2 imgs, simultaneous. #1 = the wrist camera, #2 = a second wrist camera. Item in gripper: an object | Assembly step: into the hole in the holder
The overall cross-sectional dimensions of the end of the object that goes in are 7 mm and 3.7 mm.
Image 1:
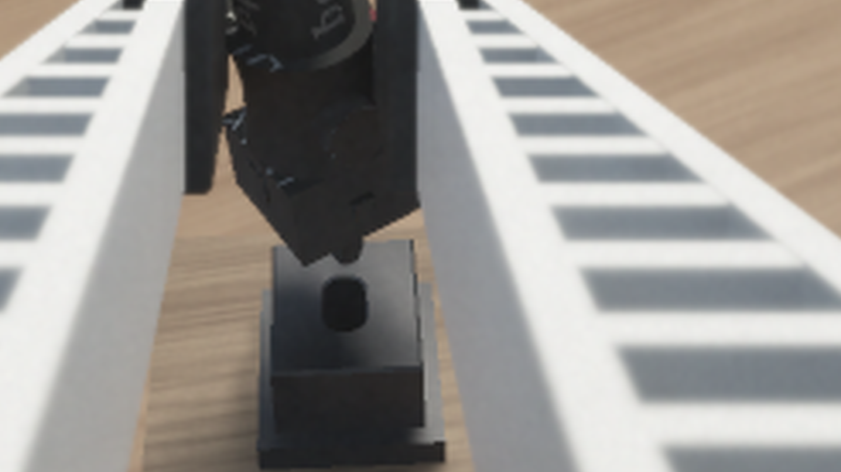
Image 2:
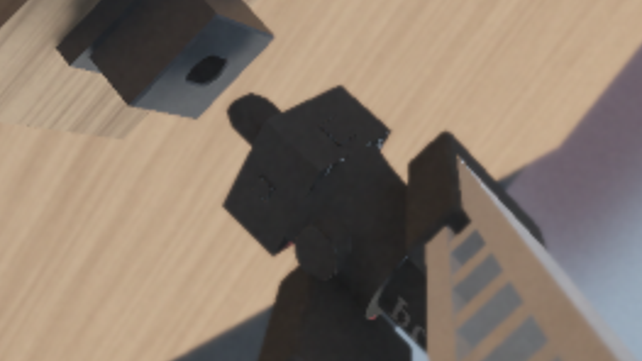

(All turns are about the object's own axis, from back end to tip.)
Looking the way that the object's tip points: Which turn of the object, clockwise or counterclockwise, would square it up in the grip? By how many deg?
clockwise, 28°
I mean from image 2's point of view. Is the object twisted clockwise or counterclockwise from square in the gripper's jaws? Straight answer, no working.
counterclockwise
